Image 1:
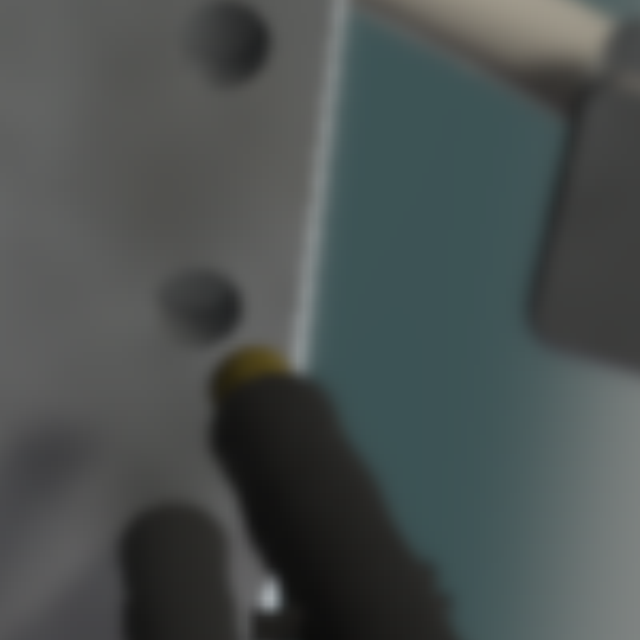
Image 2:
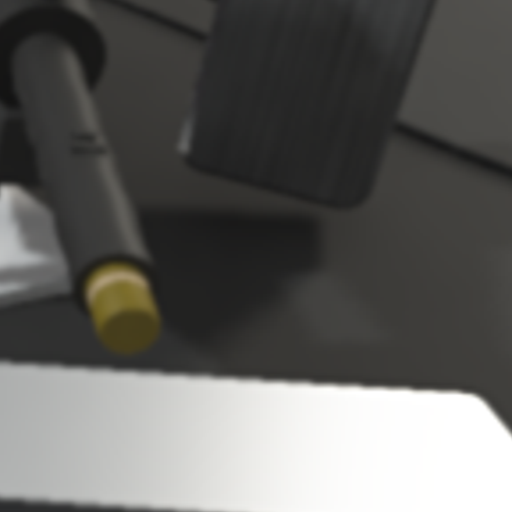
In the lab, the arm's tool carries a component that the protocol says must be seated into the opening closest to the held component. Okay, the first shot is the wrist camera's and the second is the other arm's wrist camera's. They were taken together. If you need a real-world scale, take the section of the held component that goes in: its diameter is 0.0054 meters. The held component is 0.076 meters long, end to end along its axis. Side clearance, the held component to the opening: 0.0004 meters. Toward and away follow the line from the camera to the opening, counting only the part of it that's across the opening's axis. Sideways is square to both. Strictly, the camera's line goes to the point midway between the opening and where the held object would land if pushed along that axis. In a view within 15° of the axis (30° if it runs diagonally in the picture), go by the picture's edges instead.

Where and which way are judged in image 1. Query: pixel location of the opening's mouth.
(197, 308)
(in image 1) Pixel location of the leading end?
(249, 381)
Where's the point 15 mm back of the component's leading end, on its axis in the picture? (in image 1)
(314, 512)
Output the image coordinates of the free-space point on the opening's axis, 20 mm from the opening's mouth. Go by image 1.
(219, 460)
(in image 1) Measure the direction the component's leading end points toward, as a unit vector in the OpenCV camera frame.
[-0.16, -0.36, 0.92]
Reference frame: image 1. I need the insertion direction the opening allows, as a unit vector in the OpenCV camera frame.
[-0.01, -0.35, 0.94]
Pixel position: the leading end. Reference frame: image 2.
(129, 331)
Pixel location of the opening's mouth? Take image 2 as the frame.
(141, 453)
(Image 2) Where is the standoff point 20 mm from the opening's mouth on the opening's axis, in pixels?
(85, 314)
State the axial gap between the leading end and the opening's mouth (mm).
14.2 mm
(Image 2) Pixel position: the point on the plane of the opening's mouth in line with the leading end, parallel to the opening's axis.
(175, 432)
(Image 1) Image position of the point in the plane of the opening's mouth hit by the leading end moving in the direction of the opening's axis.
(231, 280)
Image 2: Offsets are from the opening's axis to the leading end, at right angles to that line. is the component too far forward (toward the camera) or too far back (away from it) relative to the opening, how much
too far forward, 0.7 mm
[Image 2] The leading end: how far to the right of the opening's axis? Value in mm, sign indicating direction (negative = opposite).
3.0
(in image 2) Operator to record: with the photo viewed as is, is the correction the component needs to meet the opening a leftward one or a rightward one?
Leftward
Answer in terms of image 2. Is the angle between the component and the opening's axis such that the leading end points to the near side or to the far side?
far side
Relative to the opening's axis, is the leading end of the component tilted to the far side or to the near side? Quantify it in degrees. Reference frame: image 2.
far side, 8°
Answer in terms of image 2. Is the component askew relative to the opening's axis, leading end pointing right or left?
left
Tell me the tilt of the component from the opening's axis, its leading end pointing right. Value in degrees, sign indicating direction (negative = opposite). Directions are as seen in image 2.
-4
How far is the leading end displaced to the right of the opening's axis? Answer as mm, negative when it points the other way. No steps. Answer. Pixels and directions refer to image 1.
2.6
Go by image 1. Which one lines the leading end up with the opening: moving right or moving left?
left
